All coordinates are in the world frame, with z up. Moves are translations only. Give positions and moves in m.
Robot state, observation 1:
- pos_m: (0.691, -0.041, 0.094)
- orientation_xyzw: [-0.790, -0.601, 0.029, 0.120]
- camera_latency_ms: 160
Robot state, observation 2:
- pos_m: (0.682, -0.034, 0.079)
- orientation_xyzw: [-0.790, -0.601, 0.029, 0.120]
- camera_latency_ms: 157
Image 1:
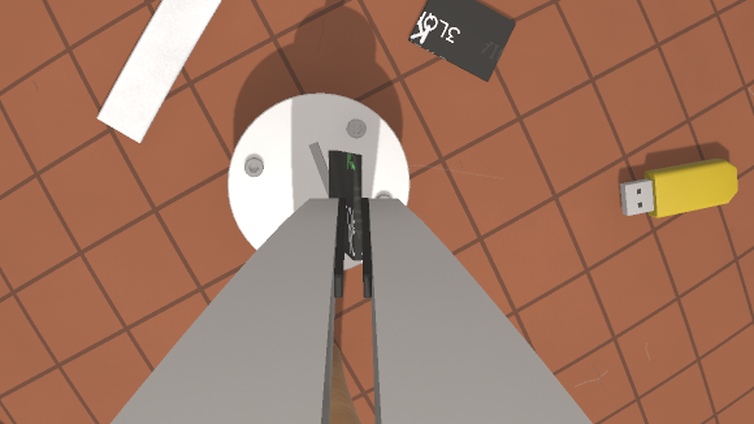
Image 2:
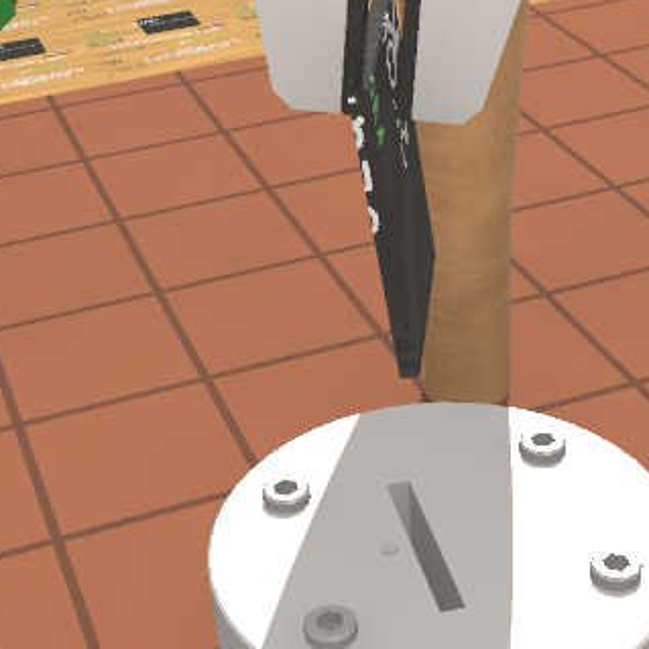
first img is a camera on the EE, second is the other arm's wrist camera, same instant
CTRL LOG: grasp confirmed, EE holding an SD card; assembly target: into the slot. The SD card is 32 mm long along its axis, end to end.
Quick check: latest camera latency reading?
157 ms

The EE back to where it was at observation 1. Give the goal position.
(0.691, -0.041, 0.094)

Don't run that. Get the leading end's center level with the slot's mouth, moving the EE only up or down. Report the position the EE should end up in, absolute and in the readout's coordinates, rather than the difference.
(0.682, -0.034, 0.046)
